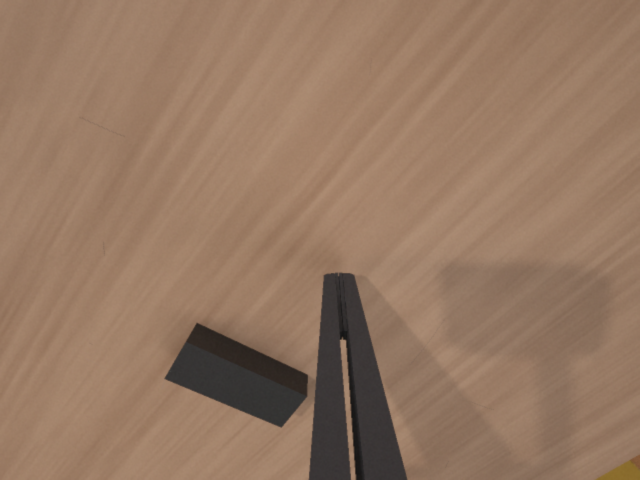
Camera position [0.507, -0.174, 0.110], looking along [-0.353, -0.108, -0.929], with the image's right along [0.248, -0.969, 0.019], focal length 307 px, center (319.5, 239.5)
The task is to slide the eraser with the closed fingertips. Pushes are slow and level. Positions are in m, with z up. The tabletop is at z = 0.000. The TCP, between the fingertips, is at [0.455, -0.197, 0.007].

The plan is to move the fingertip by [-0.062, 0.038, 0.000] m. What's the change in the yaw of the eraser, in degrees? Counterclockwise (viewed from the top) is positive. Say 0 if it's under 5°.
33

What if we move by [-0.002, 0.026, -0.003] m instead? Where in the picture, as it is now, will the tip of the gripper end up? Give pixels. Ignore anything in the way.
[270, 264]
